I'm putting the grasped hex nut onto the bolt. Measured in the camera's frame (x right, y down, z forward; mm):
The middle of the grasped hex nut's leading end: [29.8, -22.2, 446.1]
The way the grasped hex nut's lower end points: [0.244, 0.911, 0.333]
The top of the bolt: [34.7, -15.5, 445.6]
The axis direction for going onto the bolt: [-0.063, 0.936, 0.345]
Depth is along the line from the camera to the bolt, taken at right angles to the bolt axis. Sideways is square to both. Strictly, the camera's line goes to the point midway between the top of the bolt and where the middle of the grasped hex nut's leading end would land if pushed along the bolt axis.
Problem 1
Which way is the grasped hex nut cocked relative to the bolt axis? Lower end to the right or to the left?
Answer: right
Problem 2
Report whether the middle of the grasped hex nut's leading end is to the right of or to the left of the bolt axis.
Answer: left
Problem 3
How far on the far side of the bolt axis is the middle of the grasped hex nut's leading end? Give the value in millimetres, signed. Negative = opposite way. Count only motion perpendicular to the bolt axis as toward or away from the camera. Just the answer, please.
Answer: 2.2
